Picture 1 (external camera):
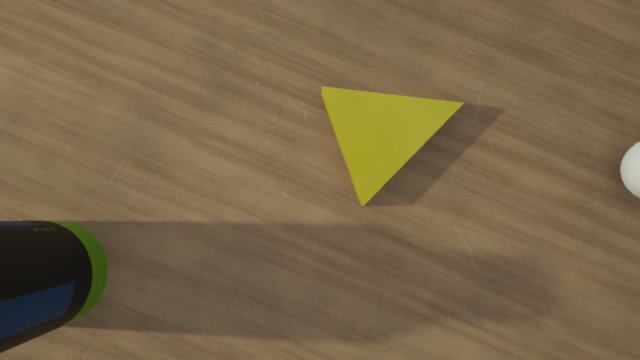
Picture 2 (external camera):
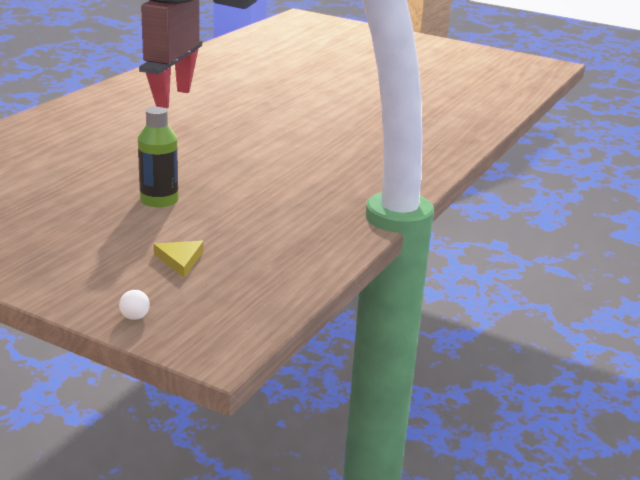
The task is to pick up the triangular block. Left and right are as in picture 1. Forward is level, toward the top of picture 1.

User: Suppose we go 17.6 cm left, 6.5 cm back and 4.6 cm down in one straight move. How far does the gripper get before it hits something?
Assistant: All the way
